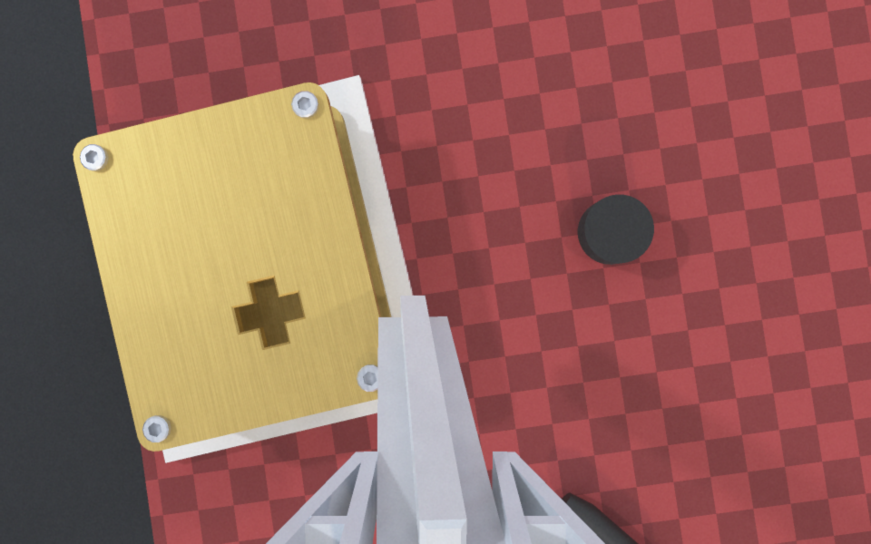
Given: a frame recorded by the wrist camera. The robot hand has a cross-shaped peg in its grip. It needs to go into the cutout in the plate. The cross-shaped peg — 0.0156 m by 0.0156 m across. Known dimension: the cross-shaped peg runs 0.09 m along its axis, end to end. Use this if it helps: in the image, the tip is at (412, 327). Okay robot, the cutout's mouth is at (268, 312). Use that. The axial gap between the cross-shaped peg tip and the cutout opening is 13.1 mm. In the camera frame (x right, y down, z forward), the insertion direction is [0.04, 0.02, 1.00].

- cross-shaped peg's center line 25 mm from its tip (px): (417, 369)
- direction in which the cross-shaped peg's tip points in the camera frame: [-0.07, -0.26, 0.96]
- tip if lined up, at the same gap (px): (254, 314)
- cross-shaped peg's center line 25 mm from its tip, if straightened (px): (404, 334)
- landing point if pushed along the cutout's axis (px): (416, 324)
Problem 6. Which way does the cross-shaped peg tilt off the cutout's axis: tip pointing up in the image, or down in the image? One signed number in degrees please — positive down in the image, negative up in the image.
-16
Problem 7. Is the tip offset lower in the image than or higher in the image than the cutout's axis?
lower
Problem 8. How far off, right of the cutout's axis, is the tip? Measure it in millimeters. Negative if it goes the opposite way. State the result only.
36.5
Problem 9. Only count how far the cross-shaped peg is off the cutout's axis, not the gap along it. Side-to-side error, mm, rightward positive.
36.5 mm
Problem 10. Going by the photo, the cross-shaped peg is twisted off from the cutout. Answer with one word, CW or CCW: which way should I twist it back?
CCW
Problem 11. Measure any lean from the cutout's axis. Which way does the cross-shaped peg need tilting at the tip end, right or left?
Right
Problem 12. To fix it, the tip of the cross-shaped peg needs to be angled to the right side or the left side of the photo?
It needs to be angled to the right side.
